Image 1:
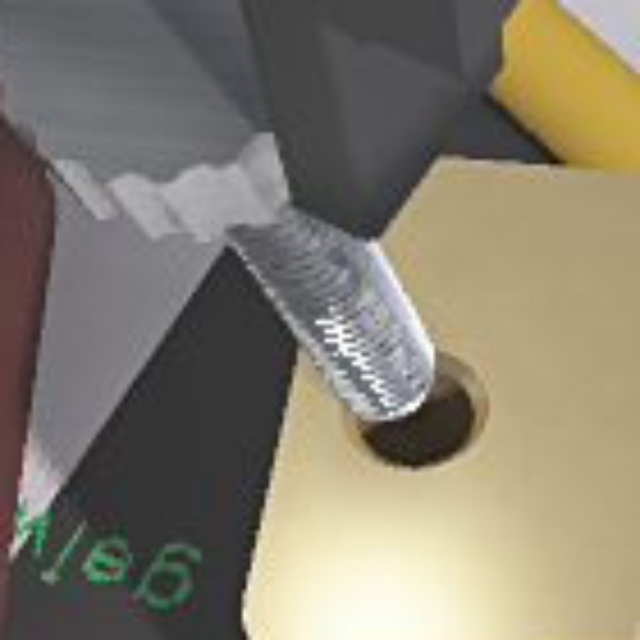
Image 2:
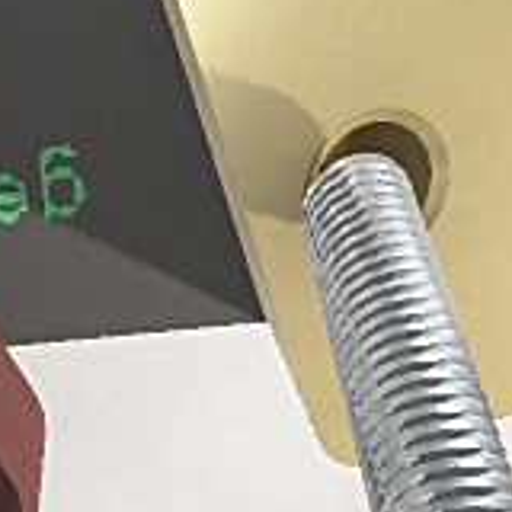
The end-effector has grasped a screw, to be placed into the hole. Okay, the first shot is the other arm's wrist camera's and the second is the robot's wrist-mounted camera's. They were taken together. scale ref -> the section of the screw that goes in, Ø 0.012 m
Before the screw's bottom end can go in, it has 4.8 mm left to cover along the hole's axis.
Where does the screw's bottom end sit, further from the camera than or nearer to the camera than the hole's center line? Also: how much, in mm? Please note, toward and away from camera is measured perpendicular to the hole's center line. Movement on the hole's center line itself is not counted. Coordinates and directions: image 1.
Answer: 1.7 mm further
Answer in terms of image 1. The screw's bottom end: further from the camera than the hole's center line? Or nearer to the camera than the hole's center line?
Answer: Further
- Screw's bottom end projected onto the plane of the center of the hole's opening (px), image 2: (345, 193)
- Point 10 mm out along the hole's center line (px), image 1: (409, 352)
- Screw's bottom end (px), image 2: (354, 203)
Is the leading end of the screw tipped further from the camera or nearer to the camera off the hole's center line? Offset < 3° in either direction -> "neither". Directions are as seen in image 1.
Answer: Further
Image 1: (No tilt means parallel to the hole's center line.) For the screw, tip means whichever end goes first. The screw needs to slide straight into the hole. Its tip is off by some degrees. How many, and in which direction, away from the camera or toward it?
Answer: 15 degrees, away from the camera.
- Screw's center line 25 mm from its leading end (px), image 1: (329, 280)
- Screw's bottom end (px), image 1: (384, 372)
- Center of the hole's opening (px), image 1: (414, 408)
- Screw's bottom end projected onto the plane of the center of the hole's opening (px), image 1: (387, 398)
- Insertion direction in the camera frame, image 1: [0.05, 0.44, 0.90]
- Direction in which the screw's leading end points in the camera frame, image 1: [0.20, 0.17, 0.96]
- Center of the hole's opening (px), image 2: (375, 189)
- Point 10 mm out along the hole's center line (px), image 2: (396, 210)
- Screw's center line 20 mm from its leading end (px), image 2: (387, 315)
